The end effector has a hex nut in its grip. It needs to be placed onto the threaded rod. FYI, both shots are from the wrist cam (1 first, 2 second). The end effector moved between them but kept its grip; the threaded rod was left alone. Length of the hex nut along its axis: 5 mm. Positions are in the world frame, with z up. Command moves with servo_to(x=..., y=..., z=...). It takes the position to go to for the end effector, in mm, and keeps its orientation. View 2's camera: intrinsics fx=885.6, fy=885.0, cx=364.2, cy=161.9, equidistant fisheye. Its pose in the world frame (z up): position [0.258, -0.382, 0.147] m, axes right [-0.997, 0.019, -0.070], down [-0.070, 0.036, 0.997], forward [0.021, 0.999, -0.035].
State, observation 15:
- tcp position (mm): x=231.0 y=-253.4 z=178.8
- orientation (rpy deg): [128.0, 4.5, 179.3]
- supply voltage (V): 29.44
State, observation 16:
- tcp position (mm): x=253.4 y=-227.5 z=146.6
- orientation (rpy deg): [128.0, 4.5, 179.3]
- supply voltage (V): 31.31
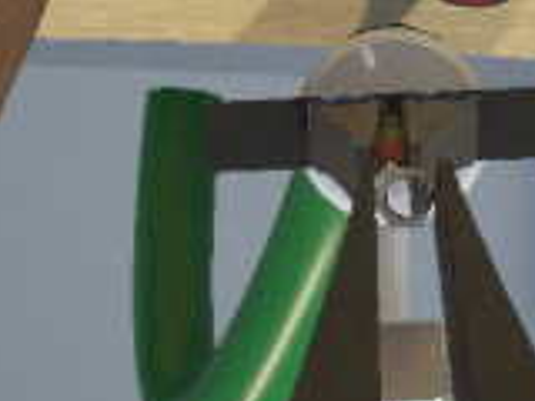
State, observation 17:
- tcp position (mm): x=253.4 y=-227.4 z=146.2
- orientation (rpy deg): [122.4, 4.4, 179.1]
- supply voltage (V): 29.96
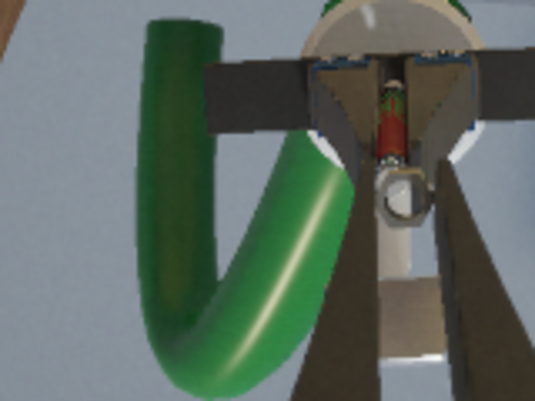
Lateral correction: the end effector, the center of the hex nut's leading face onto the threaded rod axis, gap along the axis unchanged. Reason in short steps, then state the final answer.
Now at x=253.4 y=-227.4 z=146.2
Move by x=2.8 y=-0.3 z=-1.1
x: 253.4 + 2.8 = 256.2
y: -227.4 - 0.3 = -227.7
z: 146.2 - 1.1 = 145.1
So: servo_to(x=256.2, y=-227.7, z=145.1)
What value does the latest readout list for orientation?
[122.4, 4.4, 179.1]
